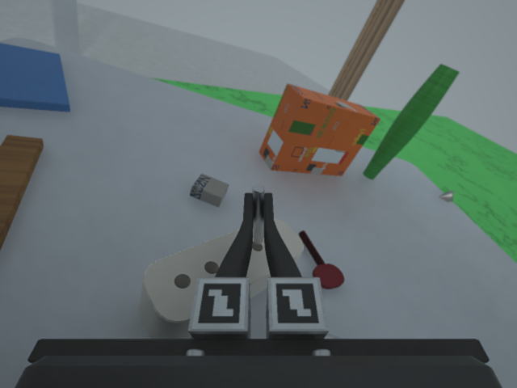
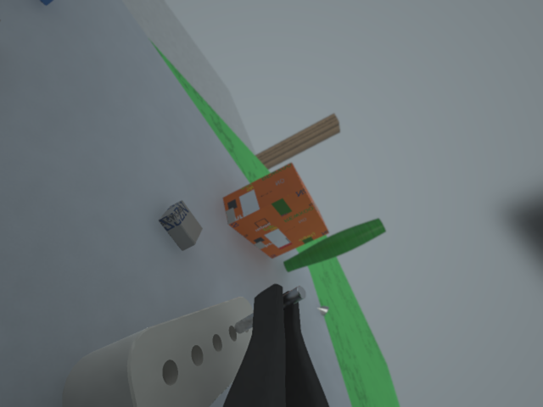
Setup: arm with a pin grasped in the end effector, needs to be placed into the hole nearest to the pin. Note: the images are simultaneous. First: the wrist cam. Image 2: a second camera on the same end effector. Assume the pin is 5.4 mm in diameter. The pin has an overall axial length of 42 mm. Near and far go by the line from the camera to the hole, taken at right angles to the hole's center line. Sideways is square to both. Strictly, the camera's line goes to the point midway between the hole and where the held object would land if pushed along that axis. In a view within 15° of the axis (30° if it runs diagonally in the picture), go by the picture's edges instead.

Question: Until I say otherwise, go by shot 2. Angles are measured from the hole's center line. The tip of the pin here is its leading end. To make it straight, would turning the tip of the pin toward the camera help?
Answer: Yes

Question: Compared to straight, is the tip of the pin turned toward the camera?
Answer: No

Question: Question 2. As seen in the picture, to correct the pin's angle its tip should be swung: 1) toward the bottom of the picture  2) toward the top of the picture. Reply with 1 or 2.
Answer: 2

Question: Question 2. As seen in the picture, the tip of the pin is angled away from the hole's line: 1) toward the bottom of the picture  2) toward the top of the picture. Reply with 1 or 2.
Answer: 1

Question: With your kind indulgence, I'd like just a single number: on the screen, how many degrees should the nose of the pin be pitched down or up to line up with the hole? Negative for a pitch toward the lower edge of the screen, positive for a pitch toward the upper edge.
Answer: +5°

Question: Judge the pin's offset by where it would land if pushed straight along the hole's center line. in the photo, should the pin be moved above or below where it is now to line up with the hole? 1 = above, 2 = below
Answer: 2

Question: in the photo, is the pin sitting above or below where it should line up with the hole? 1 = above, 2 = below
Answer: 1
